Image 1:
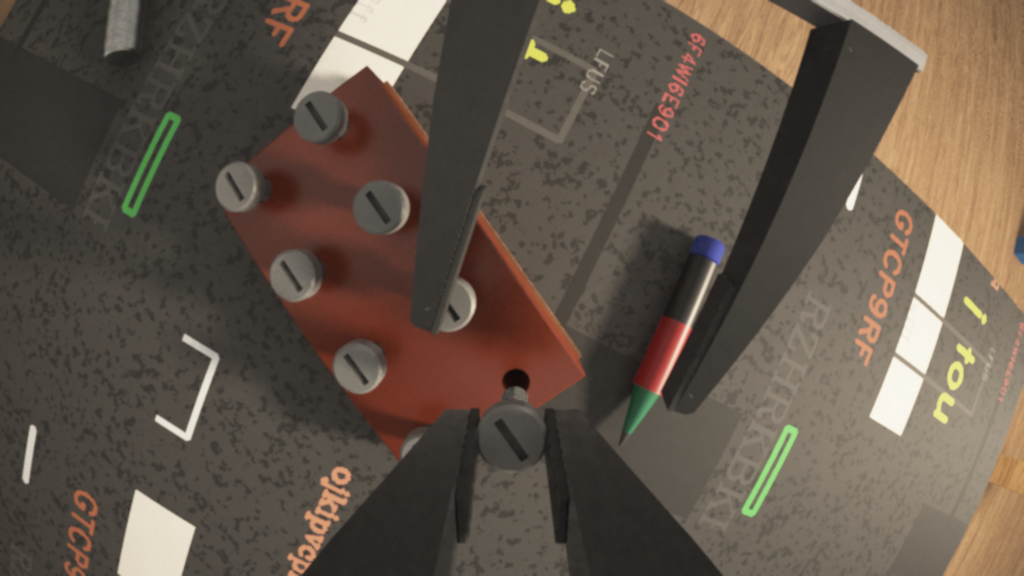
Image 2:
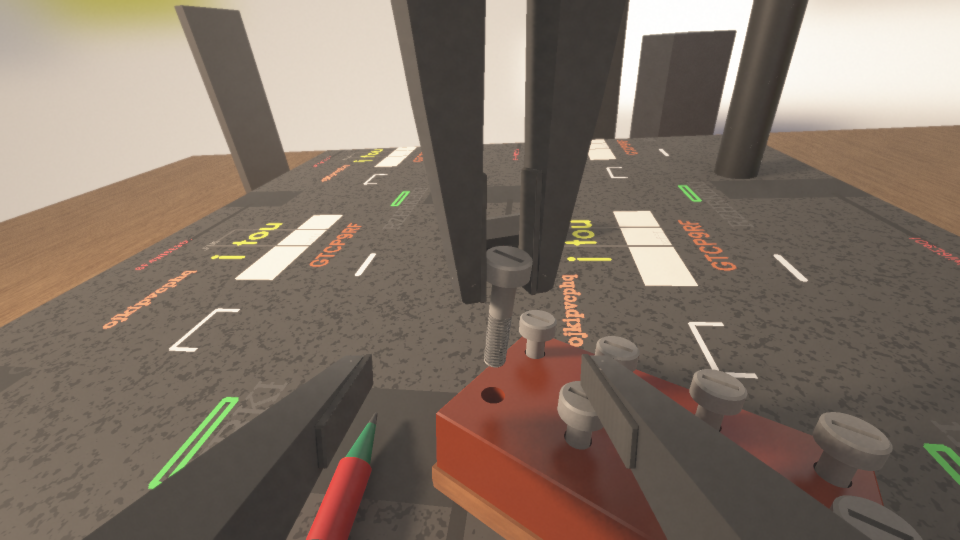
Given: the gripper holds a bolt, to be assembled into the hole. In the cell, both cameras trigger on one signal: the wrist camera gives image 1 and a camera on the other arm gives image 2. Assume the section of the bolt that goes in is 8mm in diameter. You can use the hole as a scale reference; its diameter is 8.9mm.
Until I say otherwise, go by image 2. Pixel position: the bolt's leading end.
[494, 360]
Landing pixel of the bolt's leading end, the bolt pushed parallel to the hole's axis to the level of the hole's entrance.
[492, 393]
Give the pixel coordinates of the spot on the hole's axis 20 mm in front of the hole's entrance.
[495, 349]
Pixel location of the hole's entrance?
[492, 394]
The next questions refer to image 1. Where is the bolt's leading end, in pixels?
[514, 399]
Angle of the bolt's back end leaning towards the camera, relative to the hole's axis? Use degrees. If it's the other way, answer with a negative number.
7
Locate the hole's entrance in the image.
[516, 382]
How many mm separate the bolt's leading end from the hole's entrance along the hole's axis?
14.8 mm
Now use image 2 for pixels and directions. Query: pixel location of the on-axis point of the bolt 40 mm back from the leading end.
[507, 261]
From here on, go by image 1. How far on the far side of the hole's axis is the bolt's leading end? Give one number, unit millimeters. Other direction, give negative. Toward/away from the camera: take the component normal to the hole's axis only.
0.8
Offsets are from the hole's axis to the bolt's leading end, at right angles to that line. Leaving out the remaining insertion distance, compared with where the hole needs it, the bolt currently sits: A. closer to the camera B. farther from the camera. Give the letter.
B
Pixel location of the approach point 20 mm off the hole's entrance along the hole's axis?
[515, 403]
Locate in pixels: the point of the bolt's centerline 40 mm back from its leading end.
[511, 437]
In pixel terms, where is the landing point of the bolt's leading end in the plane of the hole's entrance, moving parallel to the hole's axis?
[515, 384]
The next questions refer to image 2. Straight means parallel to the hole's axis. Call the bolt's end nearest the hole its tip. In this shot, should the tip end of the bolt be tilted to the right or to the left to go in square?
It should be tilted to the right.
